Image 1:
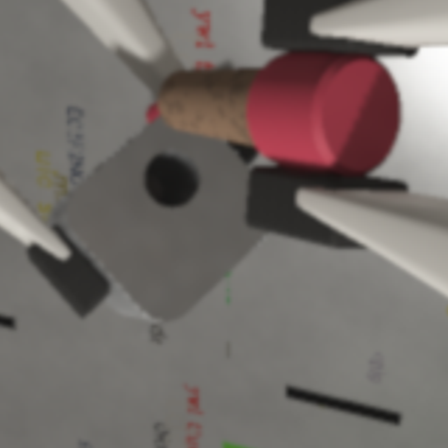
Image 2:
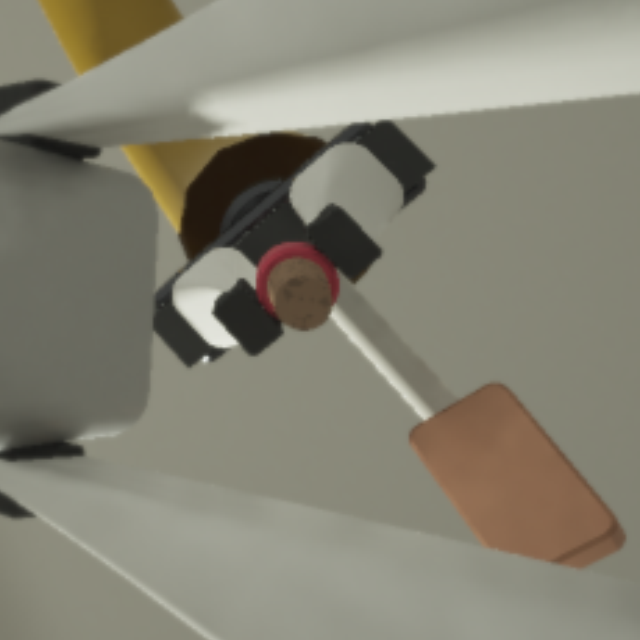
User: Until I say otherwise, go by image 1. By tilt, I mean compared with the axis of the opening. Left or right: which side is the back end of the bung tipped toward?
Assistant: Right
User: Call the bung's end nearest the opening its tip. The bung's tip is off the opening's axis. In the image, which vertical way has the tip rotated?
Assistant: Up
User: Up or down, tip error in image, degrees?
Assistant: Up 11°
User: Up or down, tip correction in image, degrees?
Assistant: Down 11°
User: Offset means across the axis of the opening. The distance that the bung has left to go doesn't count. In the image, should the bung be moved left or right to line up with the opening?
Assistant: Right
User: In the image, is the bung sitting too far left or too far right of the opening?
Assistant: Left
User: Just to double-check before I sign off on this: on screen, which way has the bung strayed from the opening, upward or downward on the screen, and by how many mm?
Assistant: Upward, 8 mm
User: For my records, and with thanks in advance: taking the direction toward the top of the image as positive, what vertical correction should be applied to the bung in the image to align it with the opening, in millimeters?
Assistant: -8 mm
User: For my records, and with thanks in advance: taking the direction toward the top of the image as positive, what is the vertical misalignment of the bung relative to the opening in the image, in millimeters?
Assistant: +8 mm
